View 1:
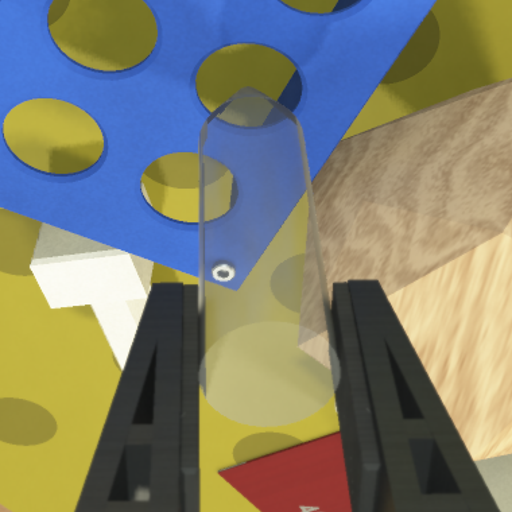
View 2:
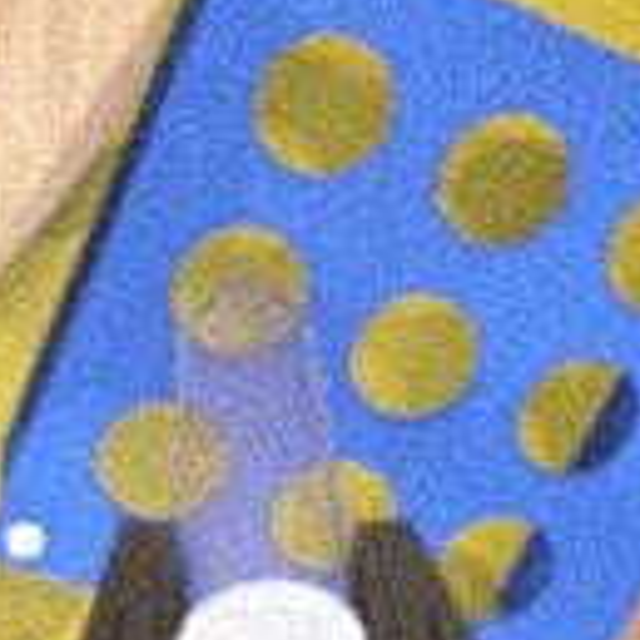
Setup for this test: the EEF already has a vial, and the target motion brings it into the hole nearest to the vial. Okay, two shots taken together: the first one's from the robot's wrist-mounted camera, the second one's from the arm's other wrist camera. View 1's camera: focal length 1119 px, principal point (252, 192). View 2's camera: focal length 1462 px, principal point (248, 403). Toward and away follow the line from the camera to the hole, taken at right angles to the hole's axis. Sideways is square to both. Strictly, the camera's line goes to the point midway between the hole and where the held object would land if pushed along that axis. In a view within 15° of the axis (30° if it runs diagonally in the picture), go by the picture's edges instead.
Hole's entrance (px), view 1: (248, 90)
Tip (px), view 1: (247, 97)
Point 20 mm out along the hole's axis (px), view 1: (240, 162)
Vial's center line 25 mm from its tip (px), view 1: (253, 171)
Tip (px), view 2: (242, 287)
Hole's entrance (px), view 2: (241, 294)
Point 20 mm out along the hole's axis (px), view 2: (263, 347)
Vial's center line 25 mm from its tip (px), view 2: (250, 384)
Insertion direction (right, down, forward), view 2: [-0.14, -0.41, 0.90]
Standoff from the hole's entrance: 0.6 mm
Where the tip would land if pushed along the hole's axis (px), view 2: (242, 286)
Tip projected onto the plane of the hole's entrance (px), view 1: (248, 95)
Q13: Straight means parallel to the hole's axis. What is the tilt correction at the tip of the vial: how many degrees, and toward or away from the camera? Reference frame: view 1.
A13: 9° toward the camera
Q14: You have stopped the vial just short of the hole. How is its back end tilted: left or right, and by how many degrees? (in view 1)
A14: Right, 5°
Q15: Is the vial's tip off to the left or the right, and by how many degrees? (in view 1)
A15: The left, 5°
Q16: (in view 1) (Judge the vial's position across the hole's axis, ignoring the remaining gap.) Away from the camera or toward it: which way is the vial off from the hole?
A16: away
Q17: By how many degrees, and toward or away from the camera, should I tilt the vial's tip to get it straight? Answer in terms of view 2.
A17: 7 degrees, away from the camera.
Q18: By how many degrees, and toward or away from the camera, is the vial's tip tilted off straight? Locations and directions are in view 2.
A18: 7 degrees, toward the camera.
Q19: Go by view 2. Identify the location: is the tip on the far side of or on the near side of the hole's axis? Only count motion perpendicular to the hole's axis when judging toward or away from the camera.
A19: Near side
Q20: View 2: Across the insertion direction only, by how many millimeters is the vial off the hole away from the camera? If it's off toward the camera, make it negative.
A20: -1.1 mm
